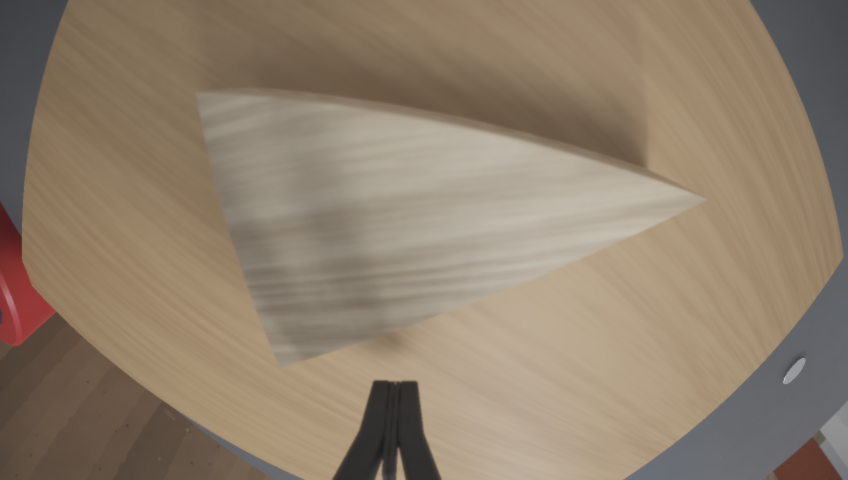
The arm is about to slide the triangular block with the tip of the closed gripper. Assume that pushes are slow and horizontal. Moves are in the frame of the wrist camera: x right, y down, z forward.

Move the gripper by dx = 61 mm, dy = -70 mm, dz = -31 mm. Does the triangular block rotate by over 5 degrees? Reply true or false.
true

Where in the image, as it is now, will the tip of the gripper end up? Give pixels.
(618, 165)

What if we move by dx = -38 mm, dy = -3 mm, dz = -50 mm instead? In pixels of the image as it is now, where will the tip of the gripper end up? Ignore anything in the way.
(219, 445)

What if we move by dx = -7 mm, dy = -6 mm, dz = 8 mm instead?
(378, 364)

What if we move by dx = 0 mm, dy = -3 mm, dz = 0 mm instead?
(395, 380)
